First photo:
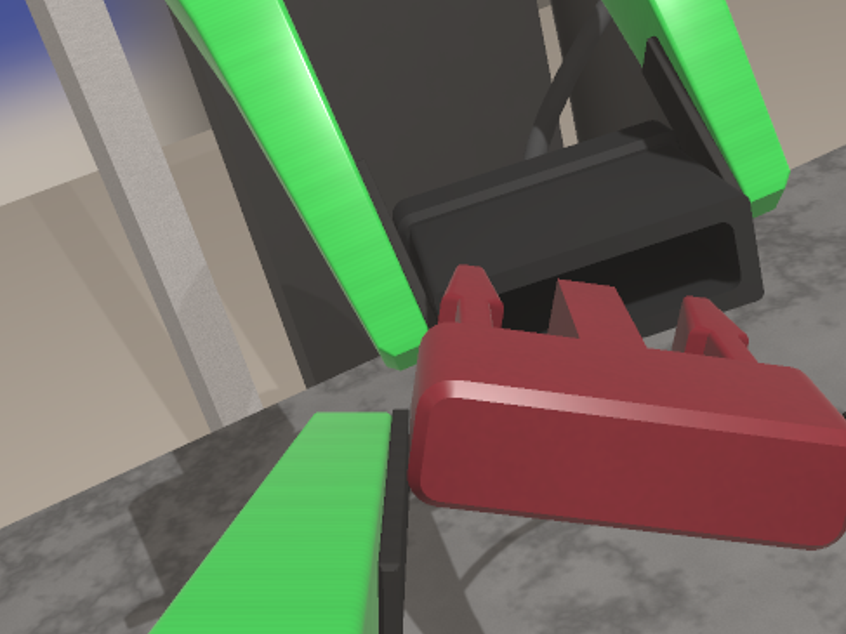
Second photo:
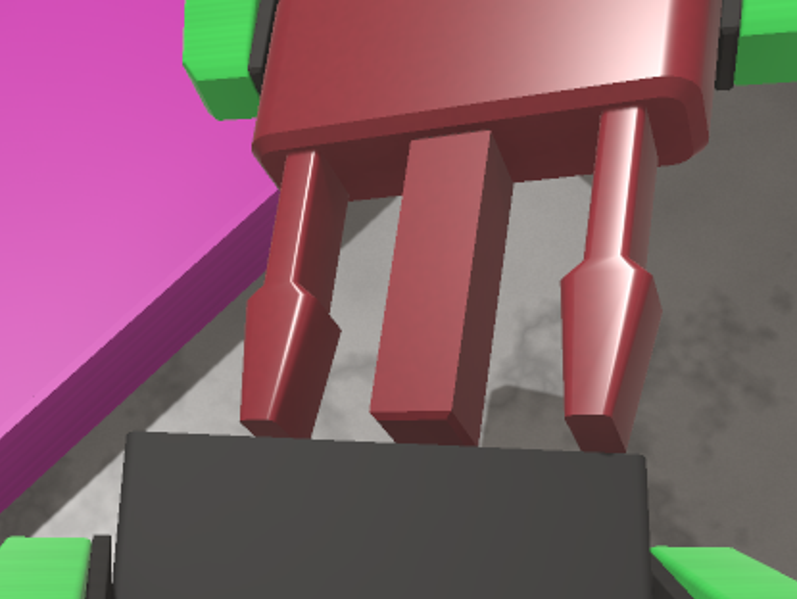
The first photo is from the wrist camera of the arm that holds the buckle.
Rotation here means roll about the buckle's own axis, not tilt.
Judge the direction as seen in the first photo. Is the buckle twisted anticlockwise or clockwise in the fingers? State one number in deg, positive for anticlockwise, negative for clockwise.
-7

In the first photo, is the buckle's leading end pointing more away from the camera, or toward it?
Away

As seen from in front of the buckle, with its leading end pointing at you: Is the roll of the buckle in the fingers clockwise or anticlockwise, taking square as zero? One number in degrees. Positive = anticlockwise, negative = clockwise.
+7

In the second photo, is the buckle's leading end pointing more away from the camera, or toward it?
Toward

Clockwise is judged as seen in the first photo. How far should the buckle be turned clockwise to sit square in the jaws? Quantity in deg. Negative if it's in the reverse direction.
-7
